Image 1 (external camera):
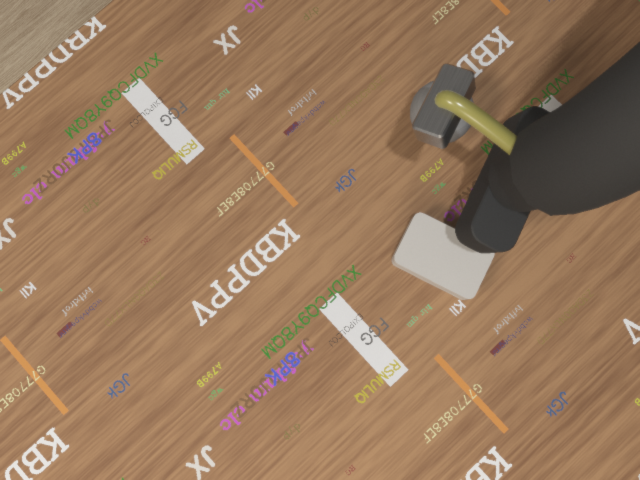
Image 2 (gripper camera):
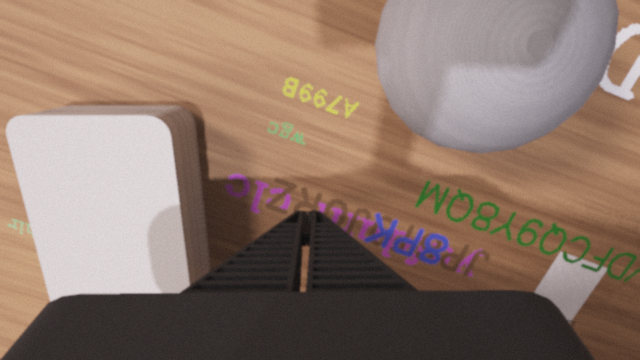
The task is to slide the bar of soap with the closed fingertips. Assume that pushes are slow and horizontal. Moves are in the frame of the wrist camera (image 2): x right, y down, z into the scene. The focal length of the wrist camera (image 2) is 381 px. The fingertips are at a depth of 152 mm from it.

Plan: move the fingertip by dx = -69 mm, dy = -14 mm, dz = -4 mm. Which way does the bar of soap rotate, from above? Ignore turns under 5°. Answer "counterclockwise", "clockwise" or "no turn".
counterclockwise
